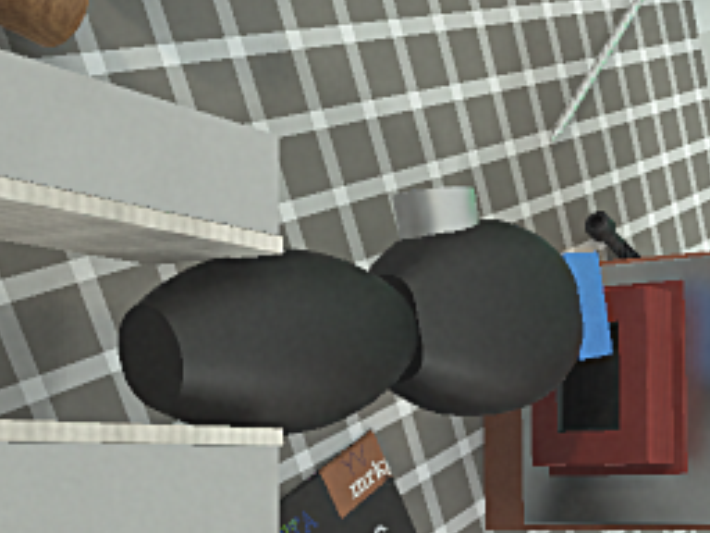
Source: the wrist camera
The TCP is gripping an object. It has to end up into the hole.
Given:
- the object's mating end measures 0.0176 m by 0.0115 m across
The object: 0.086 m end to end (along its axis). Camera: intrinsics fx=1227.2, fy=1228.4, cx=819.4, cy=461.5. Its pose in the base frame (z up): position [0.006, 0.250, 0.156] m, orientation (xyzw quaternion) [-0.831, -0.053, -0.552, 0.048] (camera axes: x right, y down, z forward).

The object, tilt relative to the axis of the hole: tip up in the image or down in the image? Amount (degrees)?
Up, 10 degrees
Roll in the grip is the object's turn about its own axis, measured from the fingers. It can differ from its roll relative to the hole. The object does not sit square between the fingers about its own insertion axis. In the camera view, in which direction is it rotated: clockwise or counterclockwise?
Counterclockwise
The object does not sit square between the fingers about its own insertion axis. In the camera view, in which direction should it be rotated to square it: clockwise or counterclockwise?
Clockwise
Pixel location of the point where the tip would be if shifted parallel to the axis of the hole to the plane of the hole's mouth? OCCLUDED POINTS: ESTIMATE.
(597, 310)
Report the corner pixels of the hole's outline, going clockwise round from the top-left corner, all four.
(558, 329), (615, 324), (617, 426), (560, 429)
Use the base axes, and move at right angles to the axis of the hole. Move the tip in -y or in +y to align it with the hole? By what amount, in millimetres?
-y, 12 mm
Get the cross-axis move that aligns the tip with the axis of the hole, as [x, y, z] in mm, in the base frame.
[1.7, -11.8, -2.4]
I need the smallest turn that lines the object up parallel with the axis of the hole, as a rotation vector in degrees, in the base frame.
[0, 0, -10]
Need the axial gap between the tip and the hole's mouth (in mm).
6 mm
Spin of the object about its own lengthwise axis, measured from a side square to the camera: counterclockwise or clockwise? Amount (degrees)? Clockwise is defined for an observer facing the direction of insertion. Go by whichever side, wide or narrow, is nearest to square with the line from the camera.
Counterclockwise, 1 degree
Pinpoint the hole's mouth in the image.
(587, 377)
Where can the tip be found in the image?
(578, 306)
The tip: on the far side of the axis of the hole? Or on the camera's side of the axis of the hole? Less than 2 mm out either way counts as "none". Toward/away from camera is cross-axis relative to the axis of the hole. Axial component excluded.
none
